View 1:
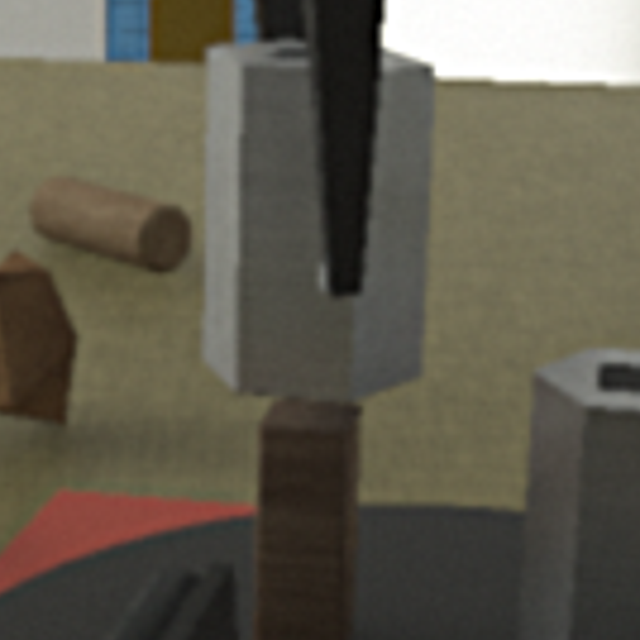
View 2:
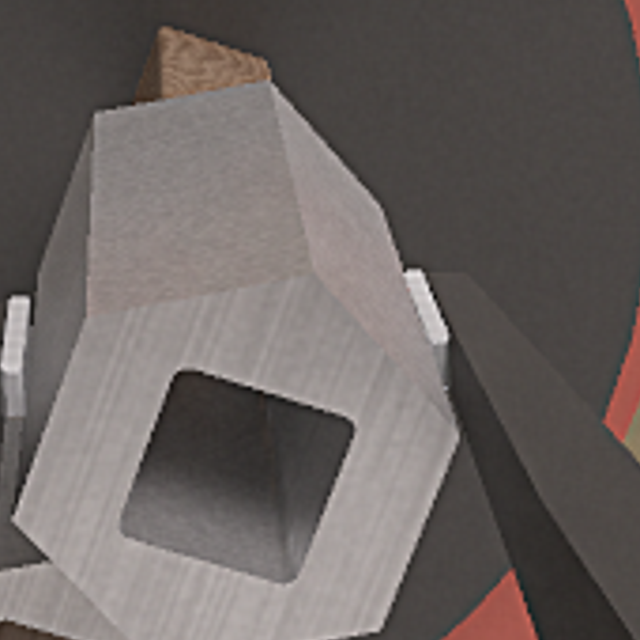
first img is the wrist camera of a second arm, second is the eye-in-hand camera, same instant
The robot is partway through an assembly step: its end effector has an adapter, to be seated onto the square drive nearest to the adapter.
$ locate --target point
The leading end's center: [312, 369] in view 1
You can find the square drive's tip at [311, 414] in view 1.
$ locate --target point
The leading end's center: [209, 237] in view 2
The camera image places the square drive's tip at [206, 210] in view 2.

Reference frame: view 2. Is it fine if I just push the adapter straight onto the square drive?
Yes. It's lined up and straight, so push it straight on.
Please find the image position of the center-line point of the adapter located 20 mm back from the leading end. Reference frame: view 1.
[316, 230]
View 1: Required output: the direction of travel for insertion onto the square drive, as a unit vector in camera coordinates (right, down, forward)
[-0.06, 0.97, 0.25]
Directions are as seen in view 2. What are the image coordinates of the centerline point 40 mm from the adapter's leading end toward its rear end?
[233, 449]
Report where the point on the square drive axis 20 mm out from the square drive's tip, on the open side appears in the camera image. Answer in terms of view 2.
[215, 296]
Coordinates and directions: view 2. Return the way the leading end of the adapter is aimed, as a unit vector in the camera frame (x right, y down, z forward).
[-0.04, -0.23, 0.97]
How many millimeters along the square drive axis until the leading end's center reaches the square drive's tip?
6.7 mm
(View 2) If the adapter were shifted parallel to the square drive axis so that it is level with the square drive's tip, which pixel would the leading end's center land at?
[206, 210]
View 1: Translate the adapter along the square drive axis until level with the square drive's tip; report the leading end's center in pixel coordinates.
[311, 414]
